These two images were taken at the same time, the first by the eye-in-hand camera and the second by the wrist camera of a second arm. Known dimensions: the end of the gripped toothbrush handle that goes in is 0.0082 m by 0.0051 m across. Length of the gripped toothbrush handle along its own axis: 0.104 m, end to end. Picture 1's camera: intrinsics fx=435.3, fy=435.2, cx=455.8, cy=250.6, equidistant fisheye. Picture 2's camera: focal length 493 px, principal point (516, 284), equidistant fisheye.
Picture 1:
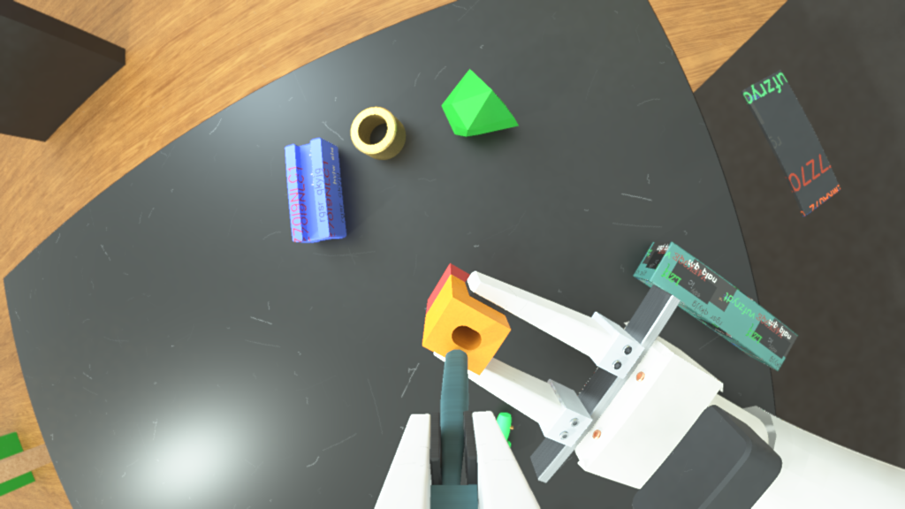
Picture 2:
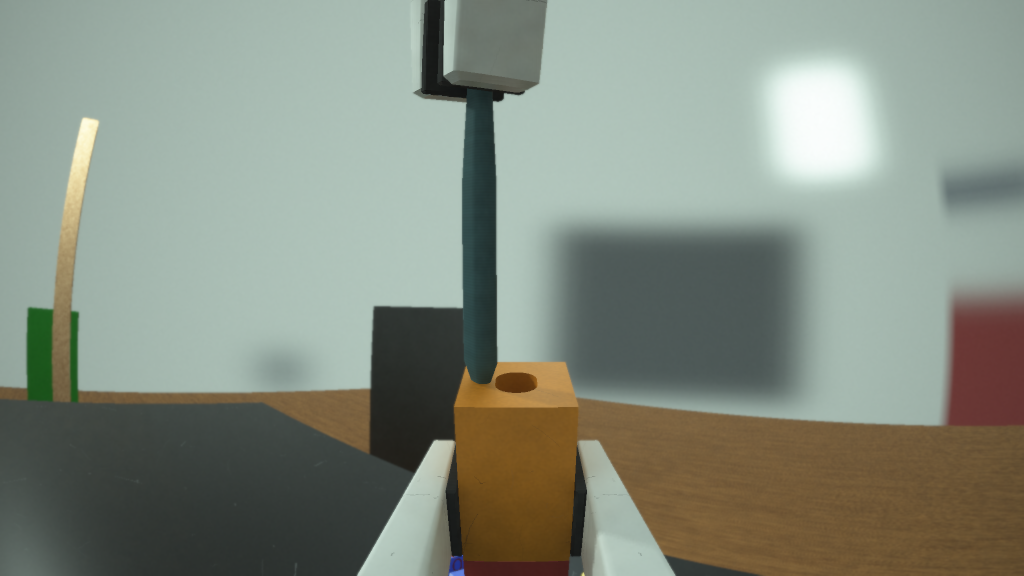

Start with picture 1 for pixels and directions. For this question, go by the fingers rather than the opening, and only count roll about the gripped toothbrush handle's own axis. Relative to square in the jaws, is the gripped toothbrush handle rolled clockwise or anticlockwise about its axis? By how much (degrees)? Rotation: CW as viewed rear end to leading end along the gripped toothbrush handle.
0 deg
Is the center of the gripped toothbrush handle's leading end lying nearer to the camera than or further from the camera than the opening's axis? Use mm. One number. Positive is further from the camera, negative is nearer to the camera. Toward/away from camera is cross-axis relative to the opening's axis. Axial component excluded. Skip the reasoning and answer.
5.7
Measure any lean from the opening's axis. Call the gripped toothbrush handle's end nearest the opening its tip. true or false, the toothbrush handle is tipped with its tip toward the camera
false
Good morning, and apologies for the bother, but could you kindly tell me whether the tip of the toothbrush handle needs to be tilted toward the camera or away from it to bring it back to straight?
Toward
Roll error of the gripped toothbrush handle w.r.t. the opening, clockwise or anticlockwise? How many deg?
Anticlockwise, 33 deg
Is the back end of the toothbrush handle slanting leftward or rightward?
It slants leftward.
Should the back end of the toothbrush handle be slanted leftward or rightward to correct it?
It should be slanted rightward.
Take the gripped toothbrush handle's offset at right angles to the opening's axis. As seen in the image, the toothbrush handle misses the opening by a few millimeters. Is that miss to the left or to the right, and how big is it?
To the left, 4.2 mm
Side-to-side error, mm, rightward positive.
-4.2 mm
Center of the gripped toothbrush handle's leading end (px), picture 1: (456, 353)
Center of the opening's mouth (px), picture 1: (466, 338)
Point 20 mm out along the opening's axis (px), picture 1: (469, 360)
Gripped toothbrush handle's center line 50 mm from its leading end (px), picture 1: (453, 422)
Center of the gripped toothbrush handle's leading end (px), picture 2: (480, 380)
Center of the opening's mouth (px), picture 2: (516, 382)
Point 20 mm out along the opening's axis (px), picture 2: (516, 283)
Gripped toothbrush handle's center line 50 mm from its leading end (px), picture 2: (479, 125)
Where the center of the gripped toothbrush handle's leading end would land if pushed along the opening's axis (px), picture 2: (480, 381)
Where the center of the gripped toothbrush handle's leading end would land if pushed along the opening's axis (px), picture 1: (456, 353)
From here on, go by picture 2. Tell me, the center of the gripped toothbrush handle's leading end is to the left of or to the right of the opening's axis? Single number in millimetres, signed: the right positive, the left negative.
-7.1
